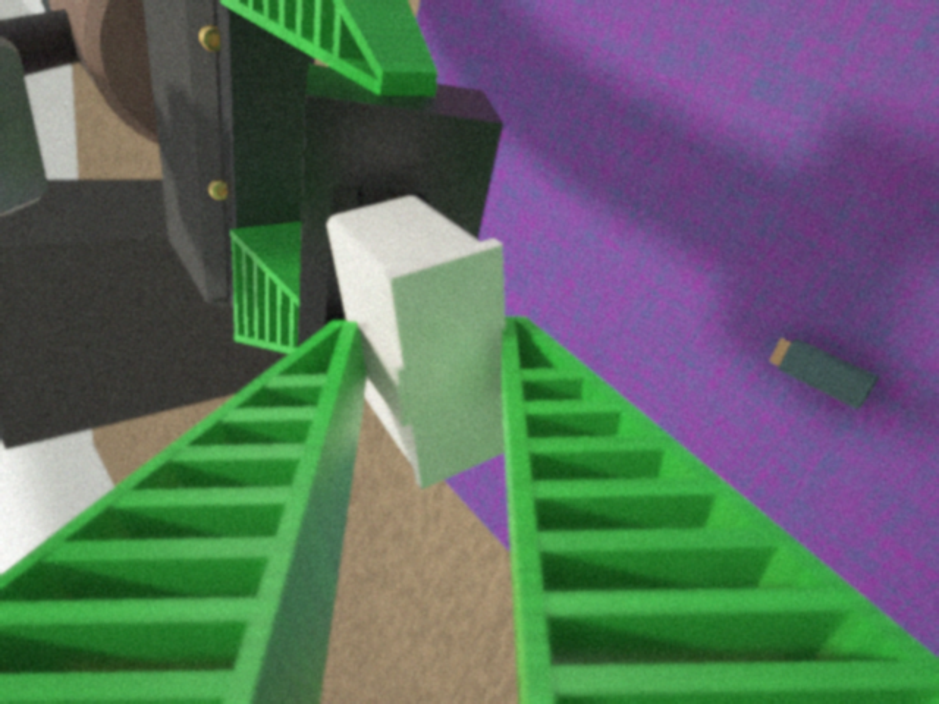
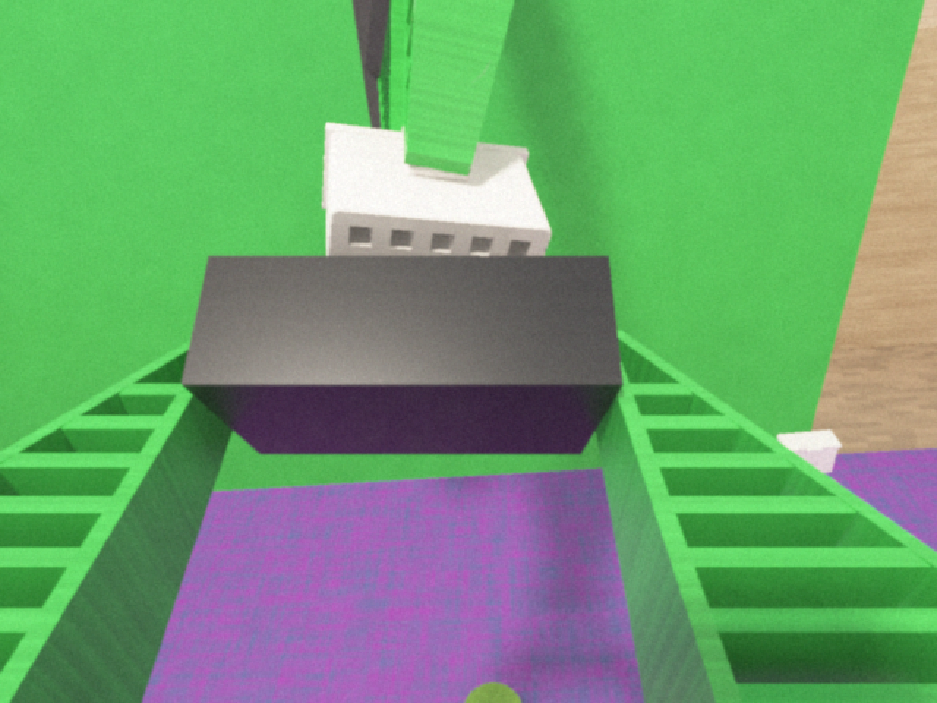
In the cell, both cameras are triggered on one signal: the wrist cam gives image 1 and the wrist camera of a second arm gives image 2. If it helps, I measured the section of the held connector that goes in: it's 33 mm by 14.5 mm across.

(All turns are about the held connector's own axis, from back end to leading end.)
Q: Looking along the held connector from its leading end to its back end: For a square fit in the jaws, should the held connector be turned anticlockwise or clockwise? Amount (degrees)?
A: 2° anticlockwise
